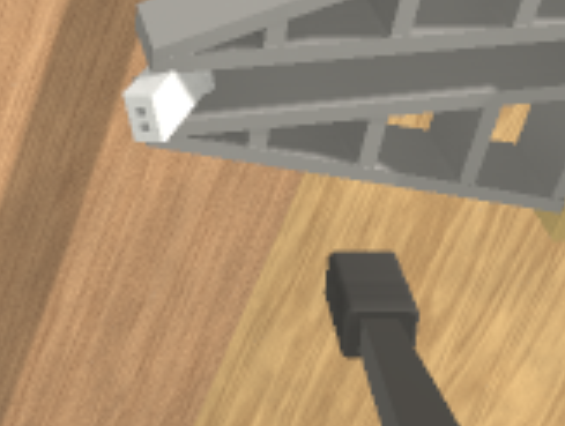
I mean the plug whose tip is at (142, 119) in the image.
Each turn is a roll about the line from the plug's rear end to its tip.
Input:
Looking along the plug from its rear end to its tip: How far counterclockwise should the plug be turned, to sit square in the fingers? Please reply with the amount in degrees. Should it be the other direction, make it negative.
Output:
20
